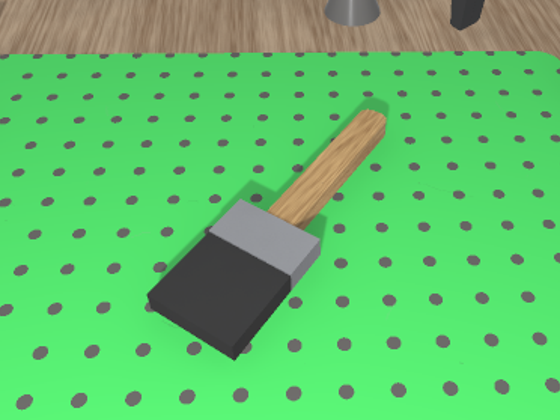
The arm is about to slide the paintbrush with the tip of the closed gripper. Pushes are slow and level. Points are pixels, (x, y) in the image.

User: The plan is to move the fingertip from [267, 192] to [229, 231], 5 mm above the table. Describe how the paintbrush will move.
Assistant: It slides, and turns counterclockwise by about 10° (seen from above).
